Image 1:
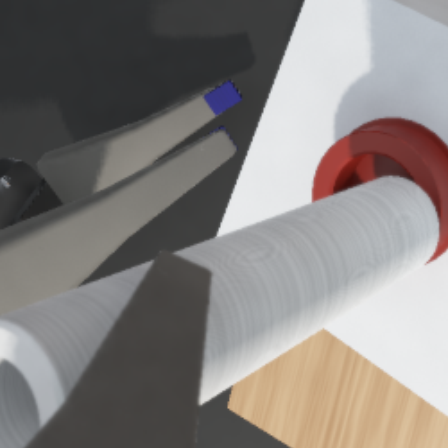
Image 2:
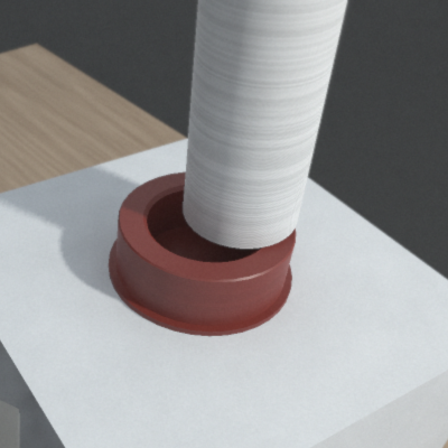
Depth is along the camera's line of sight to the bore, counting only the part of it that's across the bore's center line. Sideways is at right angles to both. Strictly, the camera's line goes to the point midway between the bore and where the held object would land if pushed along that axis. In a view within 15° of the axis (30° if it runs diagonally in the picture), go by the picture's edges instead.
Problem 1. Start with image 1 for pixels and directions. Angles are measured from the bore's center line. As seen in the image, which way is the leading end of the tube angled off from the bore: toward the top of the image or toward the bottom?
bottom
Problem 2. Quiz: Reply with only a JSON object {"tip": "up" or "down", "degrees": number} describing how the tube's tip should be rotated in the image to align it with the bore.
{"tip": "up", "degrees": 2}
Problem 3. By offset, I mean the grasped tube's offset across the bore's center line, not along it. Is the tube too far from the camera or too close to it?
Too close to the camera, by 3.8 mm.
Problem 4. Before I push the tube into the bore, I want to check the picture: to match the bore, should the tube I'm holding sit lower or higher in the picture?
higher
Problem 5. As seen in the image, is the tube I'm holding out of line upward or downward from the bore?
downward
